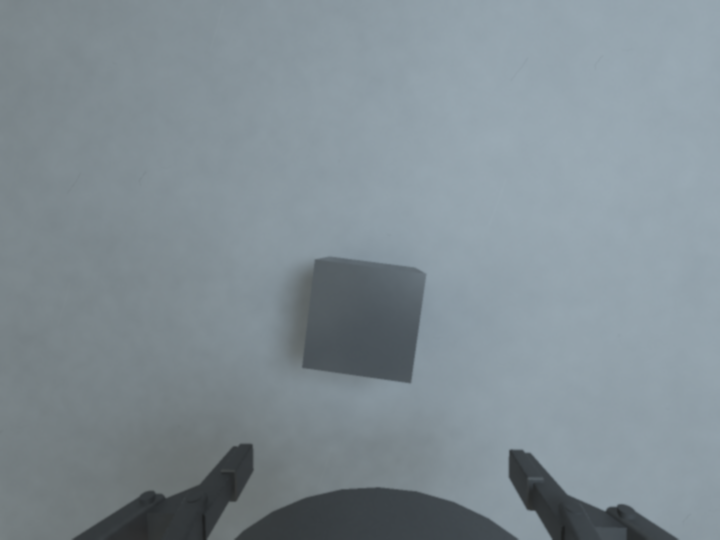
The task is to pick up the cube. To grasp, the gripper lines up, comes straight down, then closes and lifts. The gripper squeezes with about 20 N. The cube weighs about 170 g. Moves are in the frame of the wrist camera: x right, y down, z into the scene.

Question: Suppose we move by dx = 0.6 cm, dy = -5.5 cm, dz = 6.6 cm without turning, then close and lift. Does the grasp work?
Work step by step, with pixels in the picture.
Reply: Open fingertips: (296, 306) and (472, 307)
Their height above the table: 3.2 cm
Way in: clear.
The fingers overlap it by 2.5 cm from their tips.
Width at the pads: 5.8 cm
Once gripped, the pads press on it about 5° from head-on.
Weight: about 170 g
Center of mass: (365, 311), 0.4 cm horizontally from the middle of where it's gripped
The pads can hold that.
Answer: Yes
